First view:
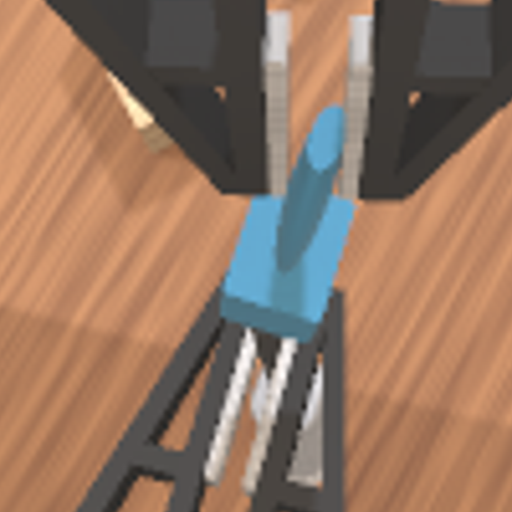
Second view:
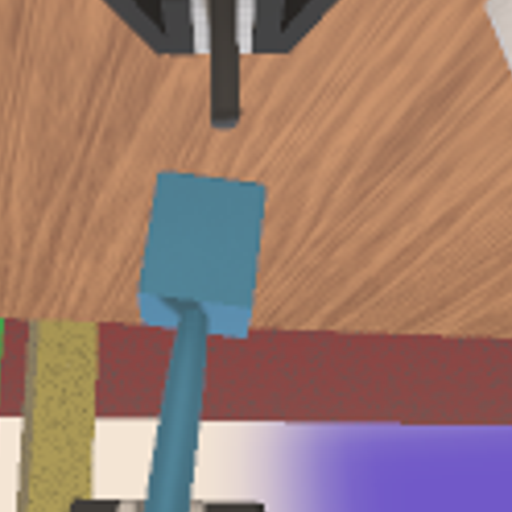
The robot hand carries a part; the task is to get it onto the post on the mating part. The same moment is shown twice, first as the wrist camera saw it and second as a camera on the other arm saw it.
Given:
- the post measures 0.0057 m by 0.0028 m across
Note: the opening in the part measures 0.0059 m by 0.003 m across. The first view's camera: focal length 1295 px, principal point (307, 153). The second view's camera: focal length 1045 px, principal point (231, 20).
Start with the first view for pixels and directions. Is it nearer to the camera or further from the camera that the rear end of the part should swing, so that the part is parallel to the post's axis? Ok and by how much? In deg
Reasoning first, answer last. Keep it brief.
Leading end at (280, 274)
30 mm back along its center line: (307, 194)
If it were straight, that would be at (259, 177)
The difference has a component of 26.9 px nearer to the camera
At about 10.34 px/mm, that's 26.9 / 10.34 = 2.6 mm
Its rear end leans asin(2.6 / 30) = 5° that way, so its leading end points further from the camera
So: further, 5°
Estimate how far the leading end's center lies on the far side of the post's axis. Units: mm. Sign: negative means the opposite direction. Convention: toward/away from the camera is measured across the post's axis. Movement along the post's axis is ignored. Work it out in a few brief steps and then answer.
The first view: leading end at (280, 274), post at (265, 311)
The second view: leading end at (211, 198), post at (225, 119)
Let g be the gap along the axis, d the offset away from the first view's camera, and s the offset to the right in the first view
s ≈ 2.7 mm
In the first view it looks 3.5 mm out along the axis: 0.27 g + 0.96 d - 0.03 s = 3.5
In the second view it looks 7.9 mm out along the axis: 0.93 g + 0.33 d + 0.18 s = 7.9
Solving: g = 7.4 mm, d = 1.7 mm
So: 1.7
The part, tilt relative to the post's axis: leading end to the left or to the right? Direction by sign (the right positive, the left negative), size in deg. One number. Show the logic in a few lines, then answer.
Leading end at (280, 274)
30 mm back along its center line: (307, 194)
If it were straight, that would be at (259, 177)
The difference has a component of 42.5 px to the right
At about 11.08 px/mm, that's 42.5 / 11.08 = 3.8 mm
Its rear end leans asin(3.8 / 30) = 7° that way, so its leading end points to the left
So: -7
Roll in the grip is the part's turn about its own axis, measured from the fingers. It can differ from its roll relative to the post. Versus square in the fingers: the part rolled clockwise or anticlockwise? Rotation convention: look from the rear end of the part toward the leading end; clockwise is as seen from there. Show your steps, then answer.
Across its leading end, its midline runs from (235, 260) to (325, 288)
Square in the fingers, that would run from (233, 271) to (327, 277)
So it's rolled about 15° clockwise
So: clockwise
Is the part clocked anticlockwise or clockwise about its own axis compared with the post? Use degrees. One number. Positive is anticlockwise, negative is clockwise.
4
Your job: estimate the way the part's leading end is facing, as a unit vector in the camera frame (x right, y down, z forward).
[-0.10, 0.33, 0.94]
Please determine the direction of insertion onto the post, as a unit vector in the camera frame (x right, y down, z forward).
[0.05, 0.38, 0.92]
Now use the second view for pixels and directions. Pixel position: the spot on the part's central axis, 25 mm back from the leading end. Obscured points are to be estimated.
(173, 463)
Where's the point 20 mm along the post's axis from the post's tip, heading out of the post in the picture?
(230, 319)
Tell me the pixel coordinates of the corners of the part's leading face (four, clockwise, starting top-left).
(157, 168), (267, 183), (259, 225), (161, 212)
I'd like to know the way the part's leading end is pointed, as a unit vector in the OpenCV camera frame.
[0.13, -0.87, 0.47]
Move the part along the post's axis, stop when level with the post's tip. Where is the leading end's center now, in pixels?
(210, 129)
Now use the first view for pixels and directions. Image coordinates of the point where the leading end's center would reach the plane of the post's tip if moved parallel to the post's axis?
(284, 293)
